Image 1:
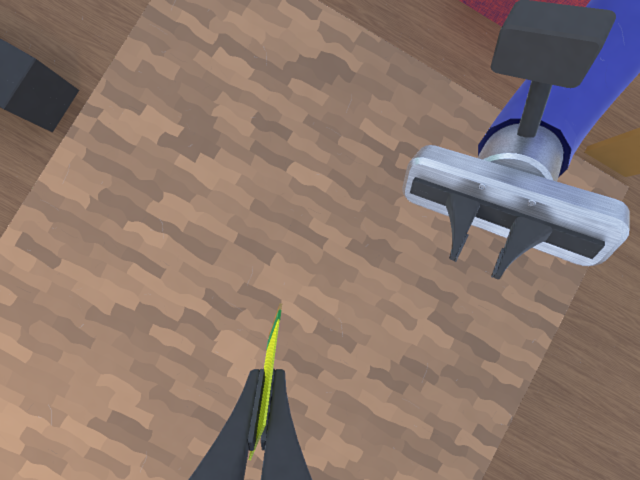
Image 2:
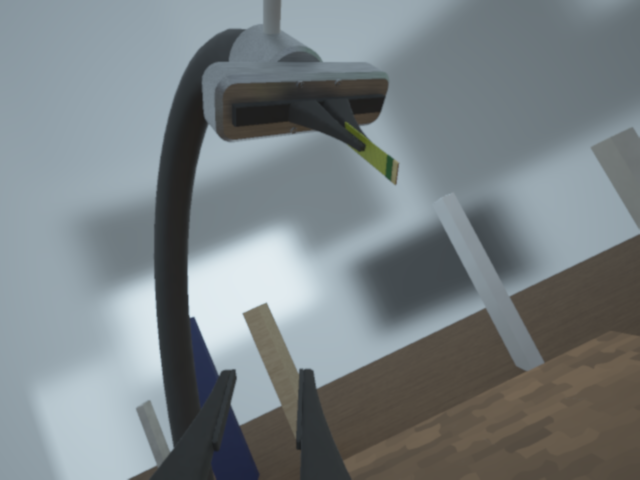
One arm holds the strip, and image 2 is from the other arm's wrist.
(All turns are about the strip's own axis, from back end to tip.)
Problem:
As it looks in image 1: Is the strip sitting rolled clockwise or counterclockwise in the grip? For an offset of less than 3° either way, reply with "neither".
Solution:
clockwise
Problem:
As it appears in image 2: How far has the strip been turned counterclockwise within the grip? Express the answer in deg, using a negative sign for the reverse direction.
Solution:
19
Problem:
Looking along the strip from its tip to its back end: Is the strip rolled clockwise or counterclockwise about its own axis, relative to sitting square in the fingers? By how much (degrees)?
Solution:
19° counterclockwise
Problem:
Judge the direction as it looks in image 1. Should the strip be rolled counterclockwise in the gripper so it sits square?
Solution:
yes
